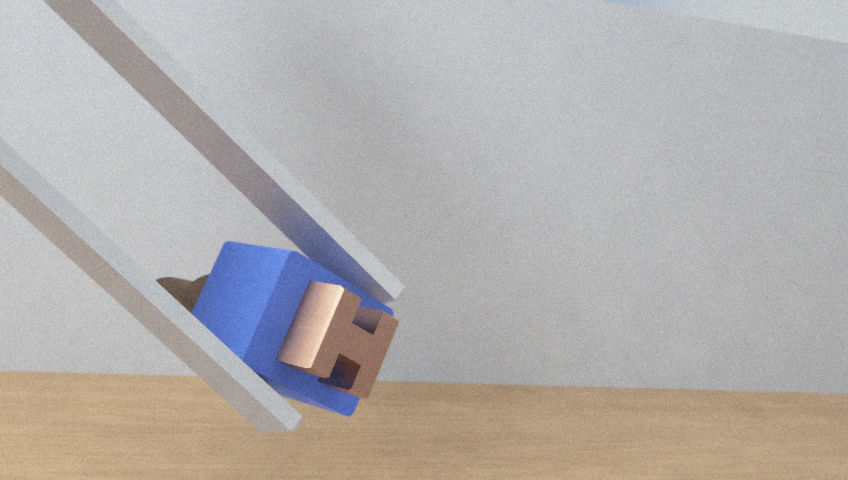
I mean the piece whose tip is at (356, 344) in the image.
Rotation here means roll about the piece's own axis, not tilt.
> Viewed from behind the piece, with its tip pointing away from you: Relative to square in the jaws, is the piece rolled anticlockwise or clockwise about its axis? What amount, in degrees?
20 deg clockwise

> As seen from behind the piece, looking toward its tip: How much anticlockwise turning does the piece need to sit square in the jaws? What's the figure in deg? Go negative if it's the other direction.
20
